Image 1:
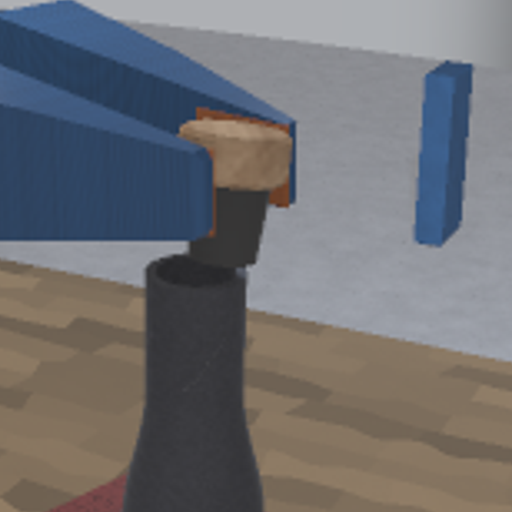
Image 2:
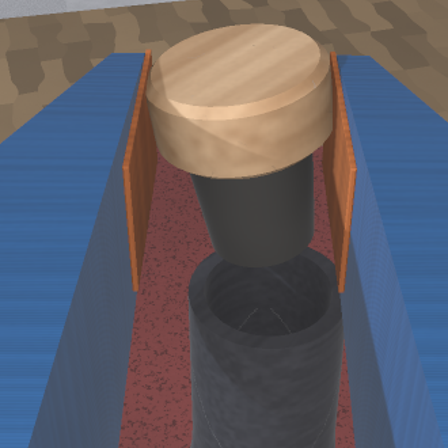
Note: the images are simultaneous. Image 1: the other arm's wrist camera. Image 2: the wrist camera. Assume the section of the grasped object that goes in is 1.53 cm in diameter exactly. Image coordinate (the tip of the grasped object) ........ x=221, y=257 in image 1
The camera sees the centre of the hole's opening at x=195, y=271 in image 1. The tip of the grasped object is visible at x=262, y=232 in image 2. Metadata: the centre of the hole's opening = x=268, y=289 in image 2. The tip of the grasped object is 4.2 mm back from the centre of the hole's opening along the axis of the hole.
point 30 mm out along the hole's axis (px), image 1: x=197, y=121
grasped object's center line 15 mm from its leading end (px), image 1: x=230, y=181
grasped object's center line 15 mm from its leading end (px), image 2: x=246, y=135
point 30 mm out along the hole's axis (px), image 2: x=275, y=78
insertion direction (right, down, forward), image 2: [-0.01, 0.85, 0.53]
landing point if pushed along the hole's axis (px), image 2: x=262, y=257
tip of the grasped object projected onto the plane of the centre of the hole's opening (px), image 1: x=221, y=278

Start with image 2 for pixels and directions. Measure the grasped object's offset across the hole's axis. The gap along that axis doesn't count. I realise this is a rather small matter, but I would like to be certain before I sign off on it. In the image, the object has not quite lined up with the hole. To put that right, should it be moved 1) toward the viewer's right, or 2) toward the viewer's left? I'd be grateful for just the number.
1

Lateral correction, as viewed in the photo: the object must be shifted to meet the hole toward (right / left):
Right

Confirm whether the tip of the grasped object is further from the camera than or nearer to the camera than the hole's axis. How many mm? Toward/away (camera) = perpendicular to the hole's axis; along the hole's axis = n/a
6.0 mm further

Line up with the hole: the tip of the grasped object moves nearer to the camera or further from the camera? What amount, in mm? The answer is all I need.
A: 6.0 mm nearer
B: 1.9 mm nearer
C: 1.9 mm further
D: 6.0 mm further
A

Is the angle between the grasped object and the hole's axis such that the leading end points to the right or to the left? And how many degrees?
8° right

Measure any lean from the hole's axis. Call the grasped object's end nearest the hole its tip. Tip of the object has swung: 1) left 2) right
2

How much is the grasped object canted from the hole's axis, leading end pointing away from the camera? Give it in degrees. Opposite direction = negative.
1

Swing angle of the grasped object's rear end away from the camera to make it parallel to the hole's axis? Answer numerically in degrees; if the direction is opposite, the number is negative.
1
